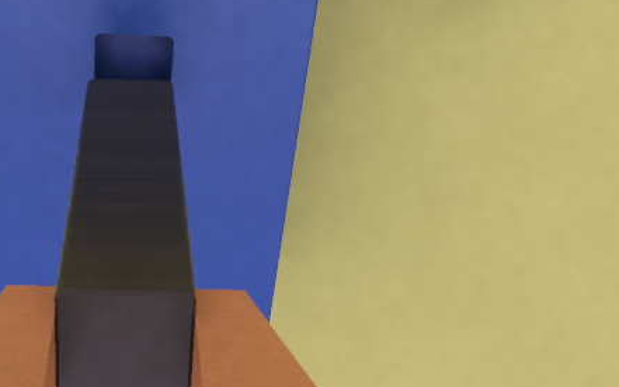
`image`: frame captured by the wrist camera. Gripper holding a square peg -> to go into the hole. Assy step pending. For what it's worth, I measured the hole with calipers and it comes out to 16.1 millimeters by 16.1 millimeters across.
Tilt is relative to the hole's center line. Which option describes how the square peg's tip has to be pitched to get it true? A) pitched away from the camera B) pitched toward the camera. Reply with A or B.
B
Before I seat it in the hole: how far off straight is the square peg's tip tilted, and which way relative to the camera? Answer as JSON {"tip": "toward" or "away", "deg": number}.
{"tip": "away", "deg": 5.0}
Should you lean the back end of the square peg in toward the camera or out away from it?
away
